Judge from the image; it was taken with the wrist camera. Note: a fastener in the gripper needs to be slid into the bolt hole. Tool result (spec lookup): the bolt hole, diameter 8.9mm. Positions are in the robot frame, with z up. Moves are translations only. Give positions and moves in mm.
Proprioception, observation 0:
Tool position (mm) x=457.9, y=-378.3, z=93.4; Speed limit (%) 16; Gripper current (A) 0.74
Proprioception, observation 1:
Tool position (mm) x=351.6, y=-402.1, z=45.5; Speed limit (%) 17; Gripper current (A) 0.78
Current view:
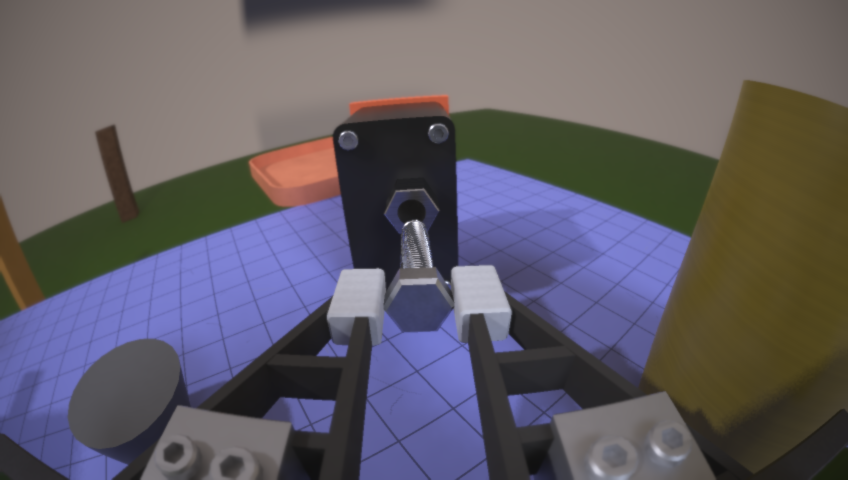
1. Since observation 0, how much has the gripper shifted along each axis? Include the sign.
x=-106.3, y=-23.8, z=-47.9

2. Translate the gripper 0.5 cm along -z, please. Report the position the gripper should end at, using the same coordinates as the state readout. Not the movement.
x=351.6, y=-402.1, z=40.5
